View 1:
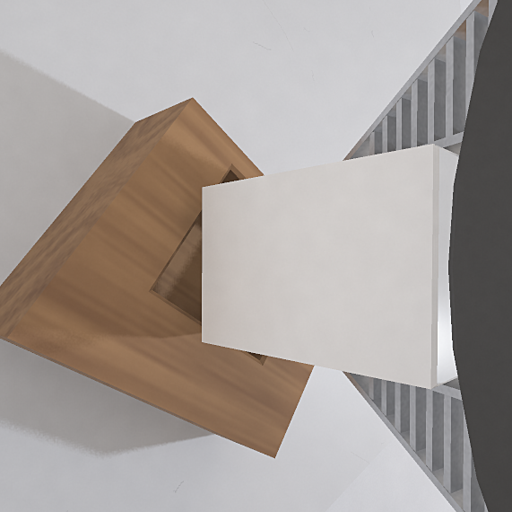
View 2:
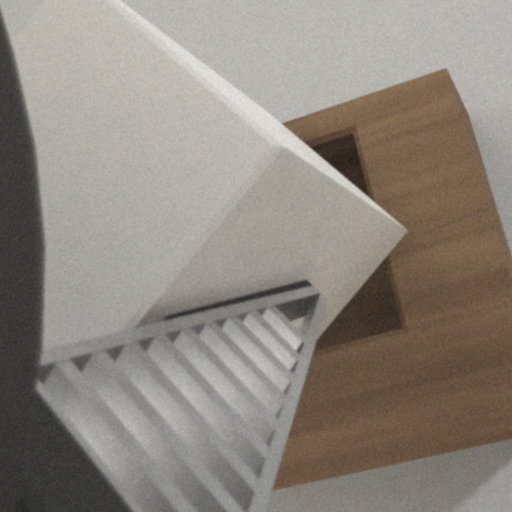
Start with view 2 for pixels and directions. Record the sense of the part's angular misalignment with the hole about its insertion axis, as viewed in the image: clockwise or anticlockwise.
anticlockwise

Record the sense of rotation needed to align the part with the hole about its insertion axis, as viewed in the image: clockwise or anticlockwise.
clockwise

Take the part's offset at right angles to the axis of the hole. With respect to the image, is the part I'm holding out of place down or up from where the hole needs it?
up

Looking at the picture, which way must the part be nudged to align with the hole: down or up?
Down

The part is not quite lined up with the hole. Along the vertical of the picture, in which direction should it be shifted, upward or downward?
Downward
